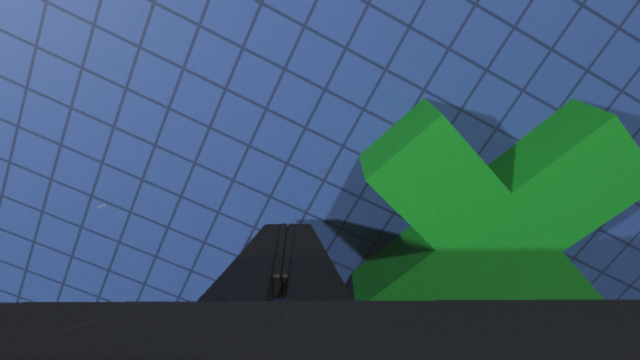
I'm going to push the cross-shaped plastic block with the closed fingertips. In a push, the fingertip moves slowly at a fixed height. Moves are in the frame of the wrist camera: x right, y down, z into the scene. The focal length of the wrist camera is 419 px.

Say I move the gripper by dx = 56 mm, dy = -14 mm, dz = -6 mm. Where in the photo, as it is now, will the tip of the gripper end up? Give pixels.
(475, 187)

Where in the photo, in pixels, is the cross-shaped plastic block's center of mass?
(486, 233)

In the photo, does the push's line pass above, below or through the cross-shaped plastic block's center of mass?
Above it

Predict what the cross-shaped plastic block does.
It slides, and turns clockwise by about 30° (seen from above).

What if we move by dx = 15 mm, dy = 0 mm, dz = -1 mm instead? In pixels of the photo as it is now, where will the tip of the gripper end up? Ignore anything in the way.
(338, 233)
